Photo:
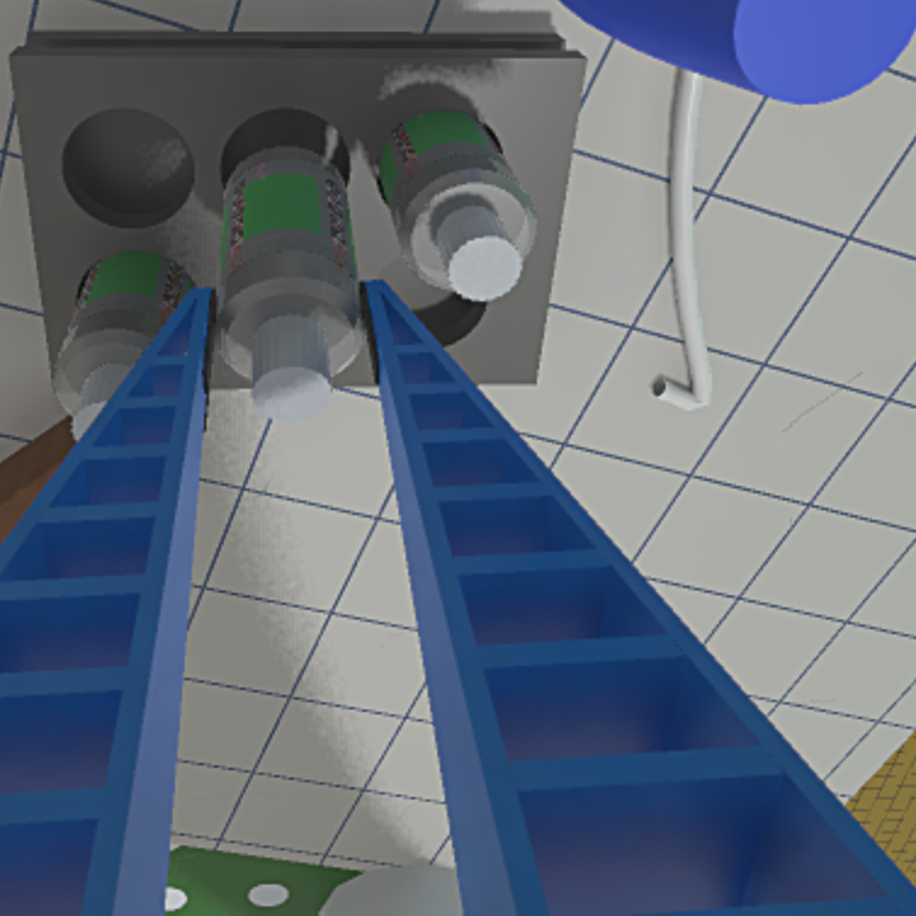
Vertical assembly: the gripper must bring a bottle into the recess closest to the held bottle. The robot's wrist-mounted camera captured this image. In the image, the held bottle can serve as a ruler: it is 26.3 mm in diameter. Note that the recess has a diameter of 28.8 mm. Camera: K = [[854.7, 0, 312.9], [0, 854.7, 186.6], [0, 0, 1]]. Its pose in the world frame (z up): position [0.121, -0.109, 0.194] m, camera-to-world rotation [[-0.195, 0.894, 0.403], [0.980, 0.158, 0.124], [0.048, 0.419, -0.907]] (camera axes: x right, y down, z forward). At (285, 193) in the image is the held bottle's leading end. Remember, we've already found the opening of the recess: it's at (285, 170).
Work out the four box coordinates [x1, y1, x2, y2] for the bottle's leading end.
[234, 150, 336, 233]
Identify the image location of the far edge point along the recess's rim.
(288, 227)
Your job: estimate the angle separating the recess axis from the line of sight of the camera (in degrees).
23.7°
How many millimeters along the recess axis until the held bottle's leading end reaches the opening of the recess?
4 mm
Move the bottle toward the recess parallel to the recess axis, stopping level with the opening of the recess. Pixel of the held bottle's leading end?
(285, 185)
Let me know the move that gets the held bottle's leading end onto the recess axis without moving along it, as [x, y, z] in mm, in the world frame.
[-3.6, -0.6, 0.0]
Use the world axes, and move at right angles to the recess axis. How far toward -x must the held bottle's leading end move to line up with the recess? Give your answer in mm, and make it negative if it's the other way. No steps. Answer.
+4
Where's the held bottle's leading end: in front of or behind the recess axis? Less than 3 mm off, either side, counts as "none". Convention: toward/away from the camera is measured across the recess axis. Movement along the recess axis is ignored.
behind
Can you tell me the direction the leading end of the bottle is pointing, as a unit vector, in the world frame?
[-0.16, -0.03, -0.99]
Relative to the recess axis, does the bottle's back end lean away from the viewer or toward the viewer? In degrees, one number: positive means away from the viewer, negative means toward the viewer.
+9.2
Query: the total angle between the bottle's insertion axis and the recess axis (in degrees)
9.2°
